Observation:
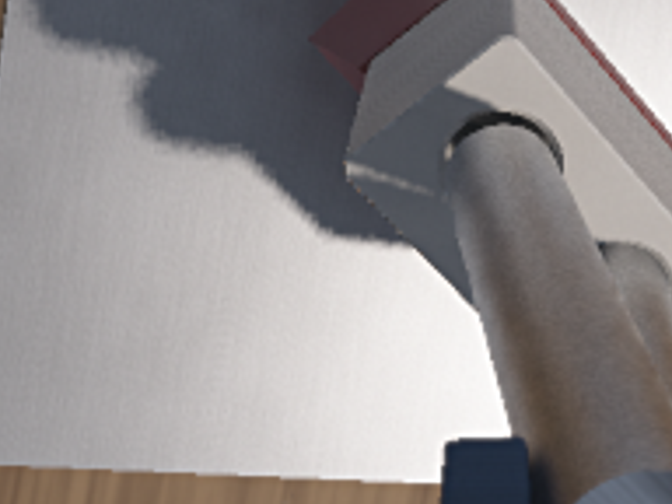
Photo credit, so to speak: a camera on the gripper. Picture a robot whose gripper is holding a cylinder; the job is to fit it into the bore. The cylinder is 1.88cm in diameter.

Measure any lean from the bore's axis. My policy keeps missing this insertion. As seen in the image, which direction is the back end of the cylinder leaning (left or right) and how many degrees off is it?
Right, 8 degrees
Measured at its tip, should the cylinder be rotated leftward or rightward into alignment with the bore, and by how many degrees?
Rightward, 8°
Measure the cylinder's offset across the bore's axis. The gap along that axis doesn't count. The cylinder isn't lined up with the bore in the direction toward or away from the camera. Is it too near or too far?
Too near
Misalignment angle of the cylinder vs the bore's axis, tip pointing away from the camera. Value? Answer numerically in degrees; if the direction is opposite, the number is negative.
0
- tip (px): [500, 178]
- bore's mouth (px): [500, 166]
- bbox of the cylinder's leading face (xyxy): [444, 125, 556, 229]
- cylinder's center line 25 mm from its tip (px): [526, 245]
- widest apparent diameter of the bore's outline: 112 px
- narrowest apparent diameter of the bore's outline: 102 px
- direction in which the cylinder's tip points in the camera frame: [-0.20, -0.35, 0.91]
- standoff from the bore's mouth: 8.2 mm
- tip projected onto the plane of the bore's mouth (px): [500, 159]
